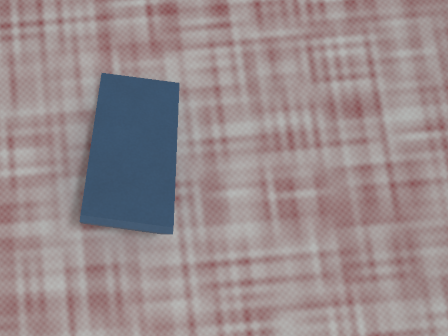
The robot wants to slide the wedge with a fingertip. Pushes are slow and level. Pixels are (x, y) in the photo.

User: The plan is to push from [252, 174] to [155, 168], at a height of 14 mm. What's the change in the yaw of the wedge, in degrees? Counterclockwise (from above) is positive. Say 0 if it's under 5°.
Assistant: 0

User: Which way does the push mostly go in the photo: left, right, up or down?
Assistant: left
